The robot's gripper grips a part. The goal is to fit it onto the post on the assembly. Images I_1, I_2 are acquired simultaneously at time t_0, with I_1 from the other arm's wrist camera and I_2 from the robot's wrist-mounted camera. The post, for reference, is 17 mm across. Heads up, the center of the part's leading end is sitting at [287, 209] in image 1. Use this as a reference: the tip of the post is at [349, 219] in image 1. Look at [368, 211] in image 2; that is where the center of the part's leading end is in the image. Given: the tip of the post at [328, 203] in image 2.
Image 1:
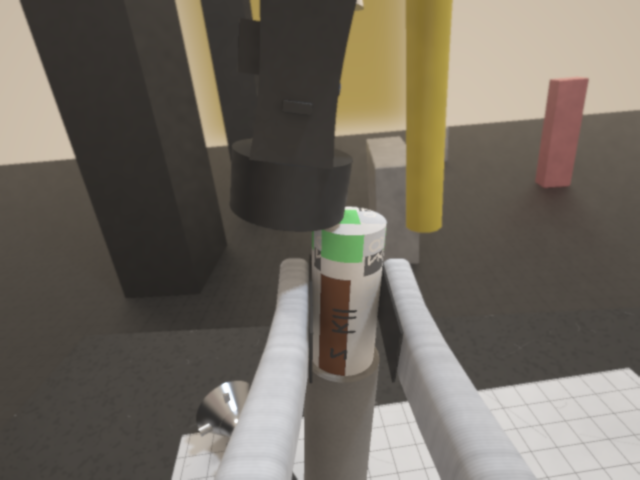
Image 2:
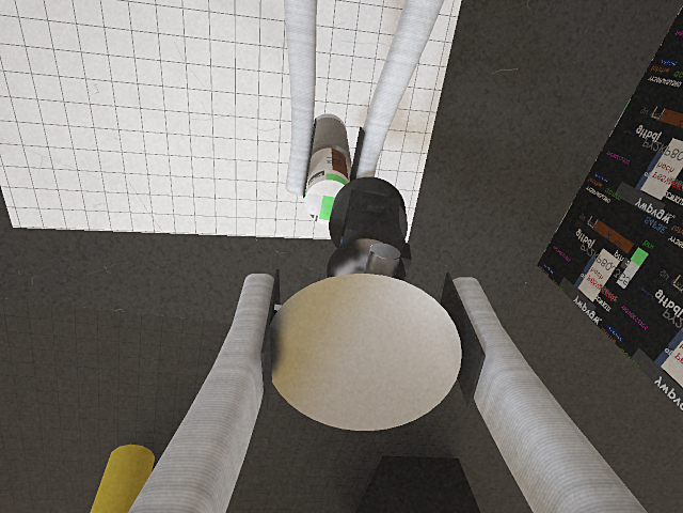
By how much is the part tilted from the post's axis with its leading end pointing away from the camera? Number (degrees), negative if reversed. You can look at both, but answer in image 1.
-1
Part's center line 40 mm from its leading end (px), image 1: [307, 7]
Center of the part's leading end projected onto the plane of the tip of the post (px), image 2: [368, 208]
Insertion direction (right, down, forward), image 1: [-0.02, 0.91, 0.42]
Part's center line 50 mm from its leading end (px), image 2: [364, 292]

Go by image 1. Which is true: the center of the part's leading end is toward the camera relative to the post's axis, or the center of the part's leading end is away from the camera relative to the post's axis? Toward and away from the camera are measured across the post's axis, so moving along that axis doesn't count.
Toward

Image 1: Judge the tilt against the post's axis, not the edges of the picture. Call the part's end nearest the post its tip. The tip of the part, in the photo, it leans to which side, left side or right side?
left
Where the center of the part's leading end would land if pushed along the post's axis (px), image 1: [287, 220]
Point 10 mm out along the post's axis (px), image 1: [351, 177]

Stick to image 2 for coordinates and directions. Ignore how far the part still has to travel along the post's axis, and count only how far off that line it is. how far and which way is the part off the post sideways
13.6 mm right
